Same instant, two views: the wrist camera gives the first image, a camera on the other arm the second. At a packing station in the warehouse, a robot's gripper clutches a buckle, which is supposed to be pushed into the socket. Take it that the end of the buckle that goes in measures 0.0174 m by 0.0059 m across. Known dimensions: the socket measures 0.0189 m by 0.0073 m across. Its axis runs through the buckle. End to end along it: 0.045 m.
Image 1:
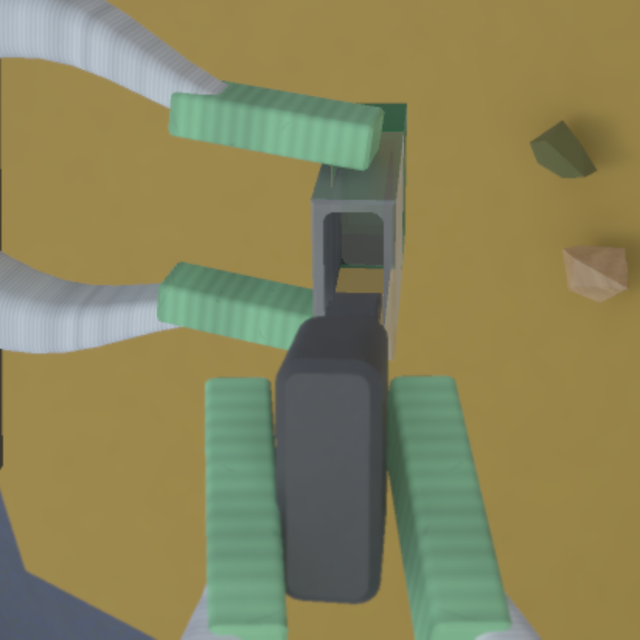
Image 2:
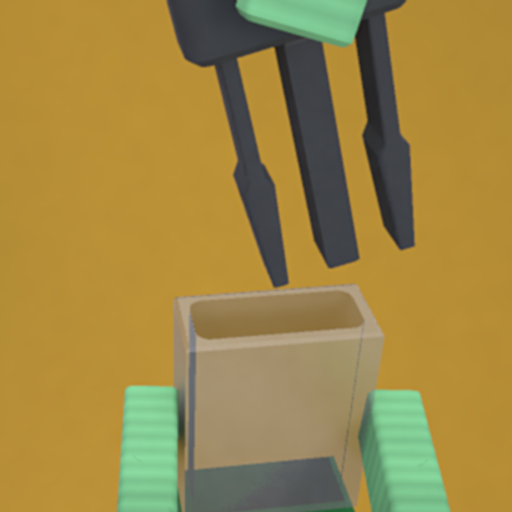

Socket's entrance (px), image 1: (353, 283)
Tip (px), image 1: (357, 356)
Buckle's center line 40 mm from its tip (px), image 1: (331, 468)
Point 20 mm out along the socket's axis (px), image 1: (339, 361)
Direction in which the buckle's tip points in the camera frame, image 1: [0.17, -0.17, 0.97]
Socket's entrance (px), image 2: (276, 314)
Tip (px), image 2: (337, 253)
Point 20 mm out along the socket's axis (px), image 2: (288, 149)
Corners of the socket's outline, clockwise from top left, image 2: (187, 301), (348, 289), (368, 326), (197, 340)
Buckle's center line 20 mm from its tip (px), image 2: (305, 85)
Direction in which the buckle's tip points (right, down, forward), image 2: [0.25, 0.78, 0.57]
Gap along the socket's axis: 6.8 mm
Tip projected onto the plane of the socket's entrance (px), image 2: (331, 304)
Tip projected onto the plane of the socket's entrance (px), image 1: (361, 330)

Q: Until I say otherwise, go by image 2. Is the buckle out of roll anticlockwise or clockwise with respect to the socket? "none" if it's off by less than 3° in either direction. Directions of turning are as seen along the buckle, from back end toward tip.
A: none

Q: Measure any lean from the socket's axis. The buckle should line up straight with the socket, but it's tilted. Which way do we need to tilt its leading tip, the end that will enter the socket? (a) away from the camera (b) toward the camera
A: b

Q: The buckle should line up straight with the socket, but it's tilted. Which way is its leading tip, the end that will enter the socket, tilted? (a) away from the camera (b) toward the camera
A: a

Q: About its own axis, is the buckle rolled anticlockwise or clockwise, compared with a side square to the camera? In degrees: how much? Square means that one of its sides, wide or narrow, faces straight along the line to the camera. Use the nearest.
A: Anticlockwise, 10°

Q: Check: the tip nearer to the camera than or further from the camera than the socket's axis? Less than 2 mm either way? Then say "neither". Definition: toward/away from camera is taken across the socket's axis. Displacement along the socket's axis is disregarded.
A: Further

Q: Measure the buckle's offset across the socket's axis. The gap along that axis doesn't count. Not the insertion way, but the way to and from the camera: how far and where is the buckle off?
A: 2.9 mm too far from the camera

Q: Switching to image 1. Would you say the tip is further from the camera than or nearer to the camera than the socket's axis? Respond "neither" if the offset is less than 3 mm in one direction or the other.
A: Further

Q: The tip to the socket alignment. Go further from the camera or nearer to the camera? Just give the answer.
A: Nearer
